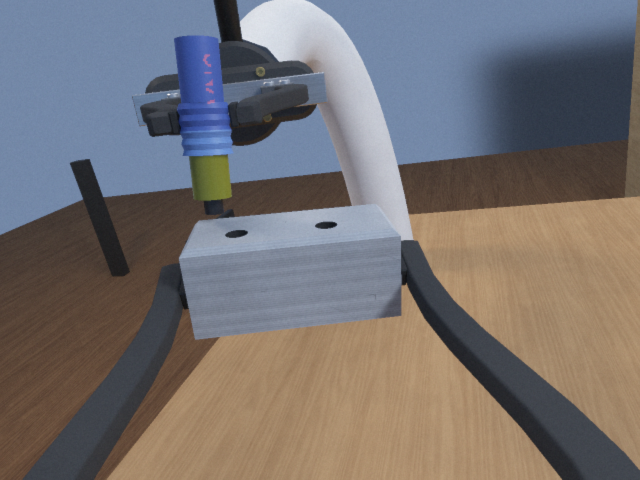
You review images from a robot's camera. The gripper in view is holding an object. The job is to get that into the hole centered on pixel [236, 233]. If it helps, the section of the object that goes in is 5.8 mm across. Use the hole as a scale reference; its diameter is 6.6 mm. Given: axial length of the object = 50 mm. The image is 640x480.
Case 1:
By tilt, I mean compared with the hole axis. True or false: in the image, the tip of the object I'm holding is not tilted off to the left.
False
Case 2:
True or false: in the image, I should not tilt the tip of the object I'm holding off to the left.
True
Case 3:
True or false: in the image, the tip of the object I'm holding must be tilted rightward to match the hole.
True
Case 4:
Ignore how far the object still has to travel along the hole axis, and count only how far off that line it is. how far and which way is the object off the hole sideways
5.4 mm left
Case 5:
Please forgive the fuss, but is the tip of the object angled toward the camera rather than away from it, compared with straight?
Yes
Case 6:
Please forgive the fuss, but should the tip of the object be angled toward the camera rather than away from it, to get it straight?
No
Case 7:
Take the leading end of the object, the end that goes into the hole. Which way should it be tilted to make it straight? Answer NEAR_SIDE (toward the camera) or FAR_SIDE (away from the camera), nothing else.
FAR_SIDE
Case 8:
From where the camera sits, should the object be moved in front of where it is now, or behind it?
in front
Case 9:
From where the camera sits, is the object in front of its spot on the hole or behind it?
behind
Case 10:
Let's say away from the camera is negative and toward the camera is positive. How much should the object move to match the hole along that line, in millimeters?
+14.7 mm
